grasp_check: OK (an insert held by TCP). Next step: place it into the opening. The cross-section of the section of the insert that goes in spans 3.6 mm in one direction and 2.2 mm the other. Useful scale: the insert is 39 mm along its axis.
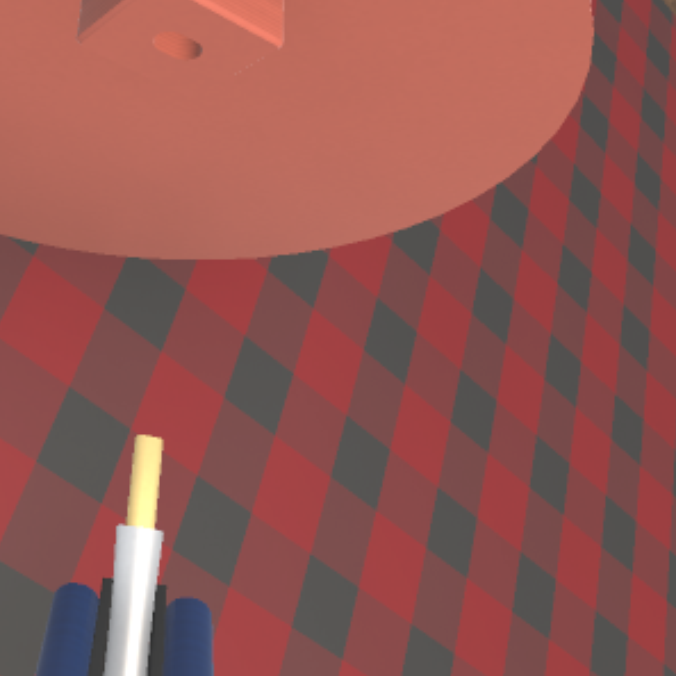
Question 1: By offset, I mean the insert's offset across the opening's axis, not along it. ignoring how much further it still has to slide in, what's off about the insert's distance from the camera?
it's too far

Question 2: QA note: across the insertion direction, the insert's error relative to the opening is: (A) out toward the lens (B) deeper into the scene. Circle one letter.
B

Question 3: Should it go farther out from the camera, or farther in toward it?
Farther in toward the camera, 59.1 mm.
